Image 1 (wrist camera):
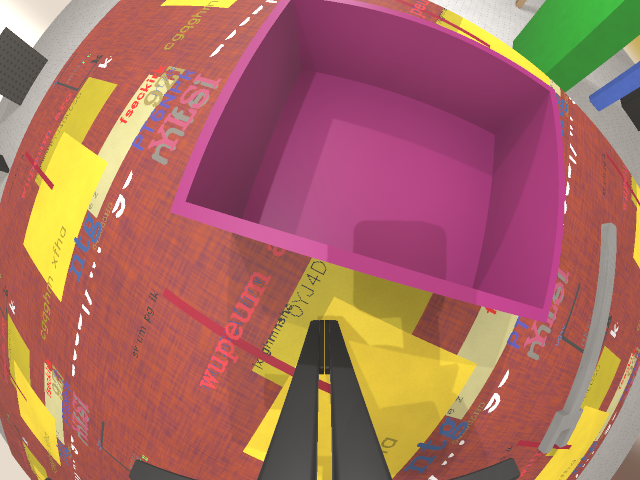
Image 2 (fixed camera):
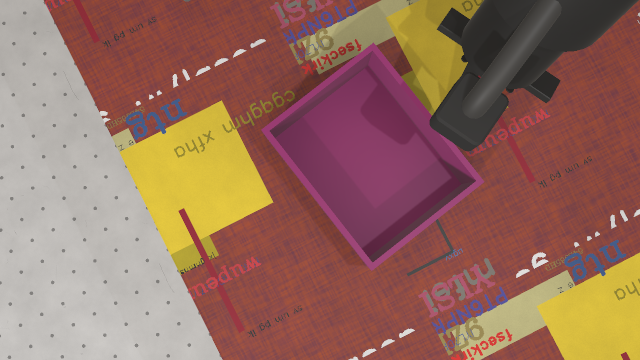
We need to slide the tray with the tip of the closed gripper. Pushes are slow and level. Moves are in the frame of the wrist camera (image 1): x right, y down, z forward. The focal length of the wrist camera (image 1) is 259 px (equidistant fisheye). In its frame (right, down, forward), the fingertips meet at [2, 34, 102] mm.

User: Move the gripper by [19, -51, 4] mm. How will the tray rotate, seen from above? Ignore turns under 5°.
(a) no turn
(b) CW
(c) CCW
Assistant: a

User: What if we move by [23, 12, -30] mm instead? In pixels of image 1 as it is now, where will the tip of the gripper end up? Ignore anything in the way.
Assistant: [398, 384]

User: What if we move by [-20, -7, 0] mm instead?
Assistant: [275, 306]

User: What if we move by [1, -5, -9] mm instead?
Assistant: [327, 318]

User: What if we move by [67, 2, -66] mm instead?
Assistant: [580, 377]

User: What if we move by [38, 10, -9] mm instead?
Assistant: [419, 348]

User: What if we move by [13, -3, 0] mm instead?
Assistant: [356, 314]

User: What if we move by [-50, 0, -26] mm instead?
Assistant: [178, 338]
